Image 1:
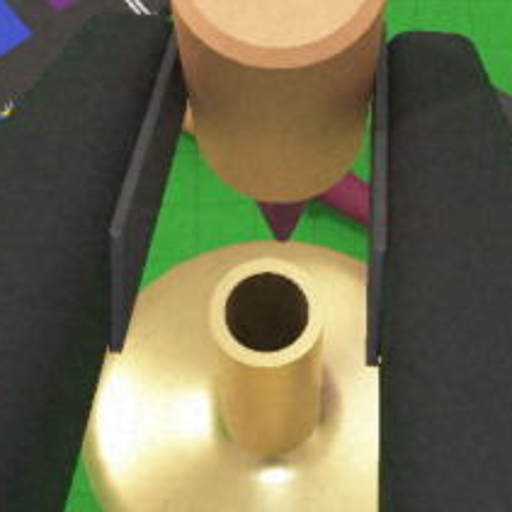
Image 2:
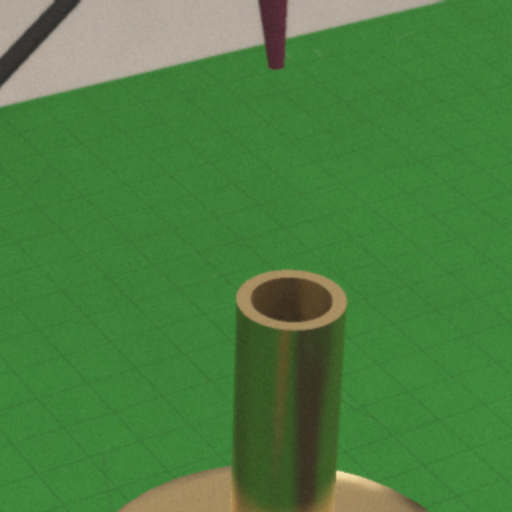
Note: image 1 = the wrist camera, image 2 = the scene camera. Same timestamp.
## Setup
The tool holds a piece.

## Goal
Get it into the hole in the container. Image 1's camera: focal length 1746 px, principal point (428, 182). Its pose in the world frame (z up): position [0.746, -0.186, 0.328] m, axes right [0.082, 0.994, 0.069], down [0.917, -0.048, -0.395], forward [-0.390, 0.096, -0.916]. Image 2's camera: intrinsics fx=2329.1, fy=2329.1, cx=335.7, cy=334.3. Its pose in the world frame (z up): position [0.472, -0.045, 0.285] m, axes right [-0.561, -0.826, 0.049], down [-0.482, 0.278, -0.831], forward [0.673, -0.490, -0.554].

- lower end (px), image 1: (282, 233)
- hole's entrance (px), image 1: (266, 312)
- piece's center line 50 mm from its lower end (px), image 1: (280, 92)
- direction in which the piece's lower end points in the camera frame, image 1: [-0.08, 0.25, 0.97]
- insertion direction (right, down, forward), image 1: [-0.07, 0.40, 0.92]
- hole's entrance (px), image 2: (291, 299)
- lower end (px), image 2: (276, 66)
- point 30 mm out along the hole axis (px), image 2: (301, 88)
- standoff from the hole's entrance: 0.0322 m
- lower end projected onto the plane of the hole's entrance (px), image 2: (267, 294)
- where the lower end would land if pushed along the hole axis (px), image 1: (284, 331)
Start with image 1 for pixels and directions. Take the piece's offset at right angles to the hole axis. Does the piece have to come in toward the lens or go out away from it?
out
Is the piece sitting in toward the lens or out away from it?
in
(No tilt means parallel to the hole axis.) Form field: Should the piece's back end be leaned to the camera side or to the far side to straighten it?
The back end should be leaned 9° to the far side.
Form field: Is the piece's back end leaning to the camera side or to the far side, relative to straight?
The back end leans 9° to the camera side.
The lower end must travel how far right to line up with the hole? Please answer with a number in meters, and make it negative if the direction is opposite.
-0.0020
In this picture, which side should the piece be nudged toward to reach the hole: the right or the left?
It should be nudged toward the left.
